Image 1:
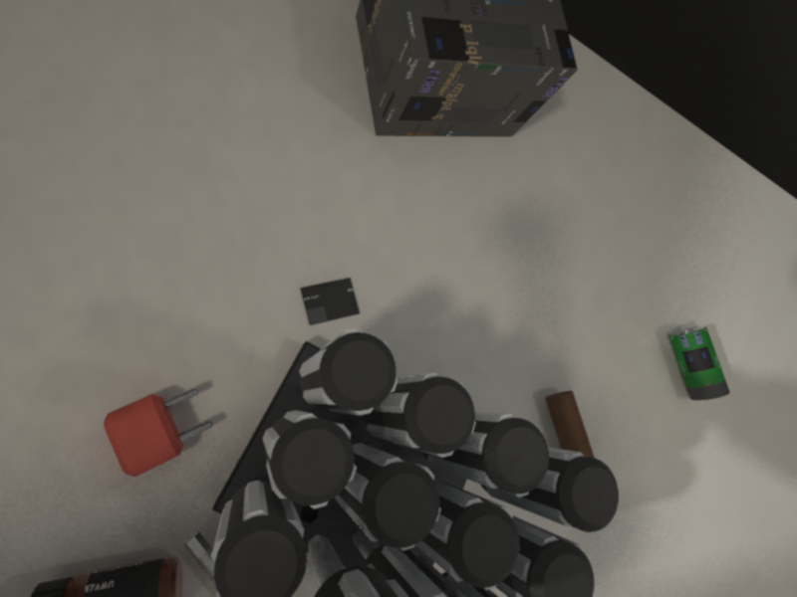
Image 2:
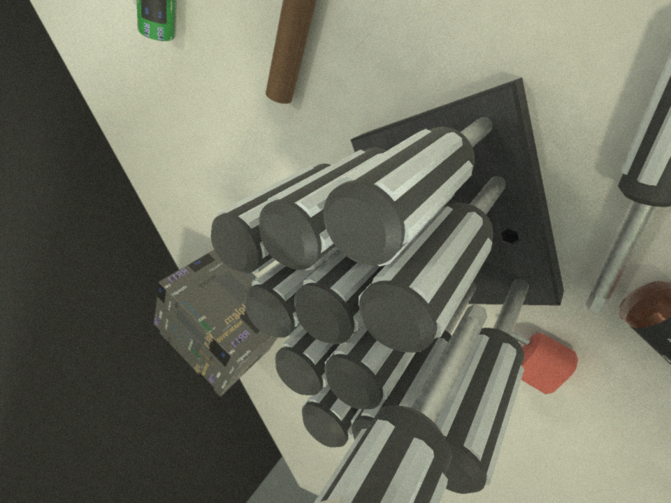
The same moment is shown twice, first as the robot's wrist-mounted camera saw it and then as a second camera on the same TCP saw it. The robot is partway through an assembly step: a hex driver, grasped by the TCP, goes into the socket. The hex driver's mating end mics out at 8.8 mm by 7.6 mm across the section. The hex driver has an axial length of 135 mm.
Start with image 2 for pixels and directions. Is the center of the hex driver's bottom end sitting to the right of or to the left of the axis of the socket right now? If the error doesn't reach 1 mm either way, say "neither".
Right
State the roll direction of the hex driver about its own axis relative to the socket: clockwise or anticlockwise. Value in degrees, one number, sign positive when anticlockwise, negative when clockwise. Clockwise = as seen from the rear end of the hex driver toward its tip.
0
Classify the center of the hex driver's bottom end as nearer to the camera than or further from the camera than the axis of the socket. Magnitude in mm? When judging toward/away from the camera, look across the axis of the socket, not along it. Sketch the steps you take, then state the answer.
Image 2: tip at (477, 311), socket at (509, 236)
Image 1: tip at (317, 545), socket at (309, 513)
Let g be the gap along the axis, d the offset away from image 2's camera, and s the offset to the right in image 2
s ≈ 2.8 mm
In image 2 it looks 34.4 mm out along the axis: 0.48 g + 0.88 d - 0.01 s = 34.4
In image 1 it looks 12.0 mm out along the axis: 0.24 g - 0.97 d = 12.0
Solving: g = 64.9 mm, d = 3.7 mm
So: 3.7 mm further
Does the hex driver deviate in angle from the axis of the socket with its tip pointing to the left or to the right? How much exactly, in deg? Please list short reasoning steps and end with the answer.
Tip at (477, 311)
50 mm back along its center line: (434, 394)
If it were straight, that would be at (435, 394)
The difference has a component of 1.3 px to the left
At about 3.17 px/mm, that's 1.3 / 3.17 = 0.4 mm
Its rear end leans asin(0.4 / 50) = 0° that way
So: 0 degrees
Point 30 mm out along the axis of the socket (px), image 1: (317, 527)
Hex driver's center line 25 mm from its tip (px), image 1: (327, 565)
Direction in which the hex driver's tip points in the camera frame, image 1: [-0.30, 0.21, 0.93]
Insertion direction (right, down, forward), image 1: [-0.29, 0.20, 0.93]
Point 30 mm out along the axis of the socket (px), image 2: (495, 263)
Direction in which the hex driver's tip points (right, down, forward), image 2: [0.56, -0.46, 0.69]
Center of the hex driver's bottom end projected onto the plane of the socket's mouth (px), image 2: (511, 244)
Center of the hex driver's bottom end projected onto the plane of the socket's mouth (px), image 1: (301, 510)
